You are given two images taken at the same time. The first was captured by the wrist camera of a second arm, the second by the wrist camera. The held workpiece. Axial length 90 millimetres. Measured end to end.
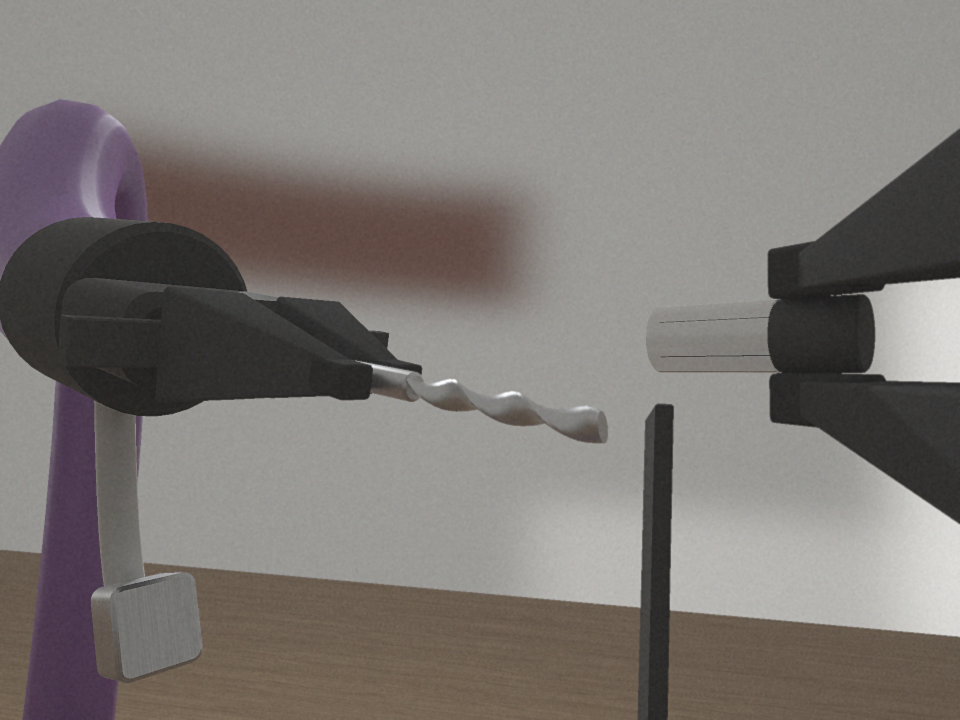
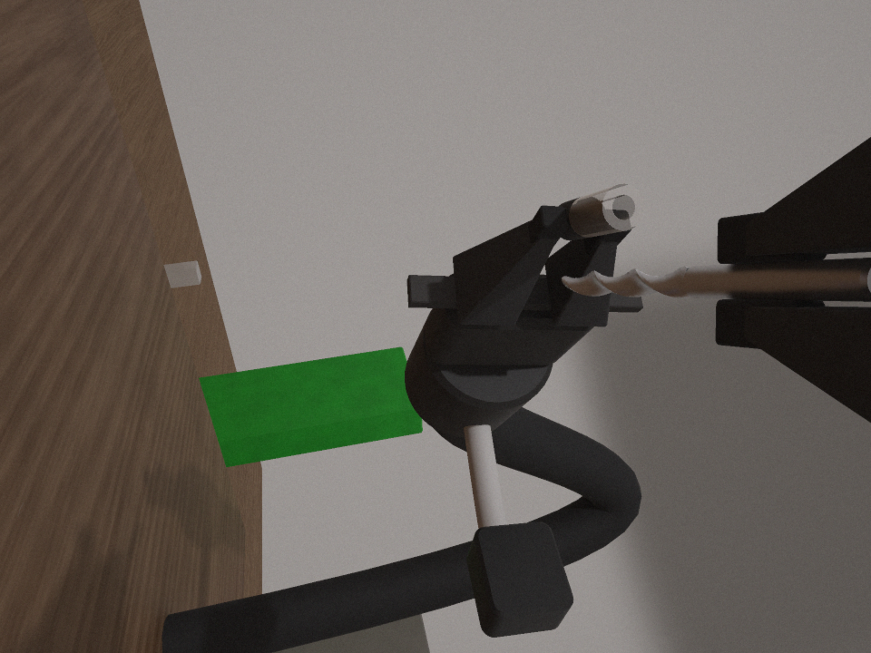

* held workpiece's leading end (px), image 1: (603, 427)
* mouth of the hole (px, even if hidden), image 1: (661, 339)
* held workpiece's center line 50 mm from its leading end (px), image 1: (414, 387)
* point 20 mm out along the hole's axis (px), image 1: (579, 342)
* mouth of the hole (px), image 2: (623, 207)
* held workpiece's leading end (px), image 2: (570, 283)
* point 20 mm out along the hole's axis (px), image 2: (661, 197)
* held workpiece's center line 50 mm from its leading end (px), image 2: (694, 282)
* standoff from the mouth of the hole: 0.6 mm
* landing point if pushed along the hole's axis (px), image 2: (570, 283)
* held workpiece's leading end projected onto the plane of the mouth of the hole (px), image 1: (605, 427)

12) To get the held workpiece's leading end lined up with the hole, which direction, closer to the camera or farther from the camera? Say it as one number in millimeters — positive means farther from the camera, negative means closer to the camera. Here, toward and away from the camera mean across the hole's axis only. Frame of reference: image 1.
21.8

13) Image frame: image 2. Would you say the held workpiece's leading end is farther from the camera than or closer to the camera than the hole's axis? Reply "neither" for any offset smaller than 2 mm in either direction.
closer
